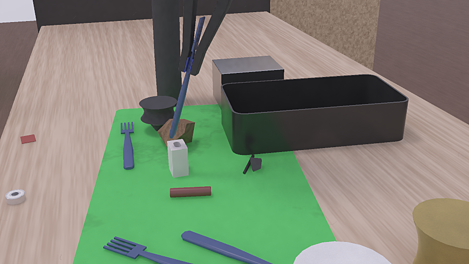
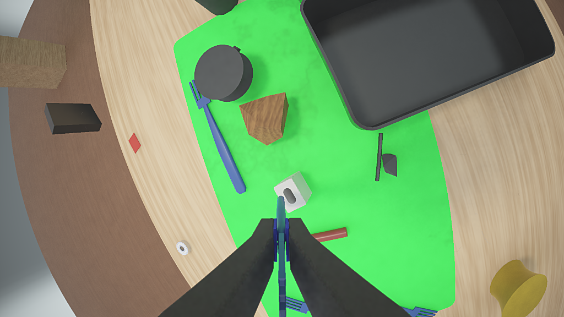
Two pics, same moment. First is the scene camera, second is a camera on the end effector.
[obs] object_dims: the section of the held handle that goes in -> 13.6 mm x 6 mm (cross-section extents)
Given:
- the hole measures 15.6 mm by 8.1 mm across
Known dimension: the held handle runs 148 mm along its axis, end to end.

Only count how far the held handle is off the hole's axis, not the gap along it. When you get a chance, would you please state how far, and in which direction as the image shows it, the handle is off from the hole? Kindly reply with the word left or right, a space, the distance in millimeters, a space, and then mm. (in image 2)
left 5 mm
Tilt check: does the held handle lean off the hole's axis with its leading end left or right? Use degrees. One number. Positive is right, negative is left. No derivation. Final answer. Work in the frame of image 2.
-15
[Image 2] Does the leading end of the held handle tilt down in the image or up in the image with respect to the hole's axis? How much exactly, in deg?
Down, 7°
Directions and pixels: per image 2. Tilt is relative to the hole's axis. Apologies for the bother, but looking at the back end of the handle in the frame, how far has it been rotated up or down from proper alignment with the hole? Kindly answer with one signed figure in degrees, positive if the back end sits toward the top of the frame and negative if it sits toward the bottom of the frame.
+7°
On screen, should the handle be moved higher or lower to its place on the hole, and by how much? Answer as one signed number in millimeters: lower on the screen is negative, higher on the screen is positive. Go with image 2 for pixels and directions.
+3 mm
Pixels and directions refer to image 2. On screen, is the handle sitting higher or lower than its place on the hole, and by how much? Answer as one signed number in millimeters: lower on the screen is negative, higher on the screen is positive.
-3 mm
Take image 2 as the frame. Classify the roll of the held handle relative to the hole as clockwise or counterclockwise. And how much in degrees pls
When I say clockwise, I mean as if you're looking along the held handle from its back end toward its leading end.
Clockwise, 30°
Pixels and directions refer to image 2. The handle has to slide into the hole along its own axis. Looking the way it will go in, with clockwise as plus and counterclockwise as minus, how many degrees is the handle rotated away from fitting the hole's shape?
+30°
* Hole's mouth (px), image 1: (177, 144)
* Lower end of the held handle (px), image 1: (171, 137)
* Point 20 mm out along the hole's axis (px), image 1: (176, 129)
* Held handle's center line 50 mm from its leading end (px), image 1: (181, 99)
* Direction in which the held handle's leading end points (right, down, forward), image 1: [-0.28, 0.89, 0.35]
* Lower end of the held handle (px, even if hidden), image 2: (280, 202)
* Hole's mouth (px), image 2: (289, 196)
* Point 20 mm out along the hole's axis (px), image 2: (283, 202)
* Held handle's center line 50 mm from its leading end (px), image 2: (281, 217)
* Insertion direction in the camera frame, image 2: [0.26, -0.12, 0.96]
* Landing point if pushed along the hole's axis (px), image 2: (283, 199)
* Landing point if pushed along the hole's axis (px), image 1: (172, 145)
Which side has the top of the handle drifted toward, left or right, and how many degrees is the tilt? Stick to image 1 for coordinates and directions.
Right, 17°
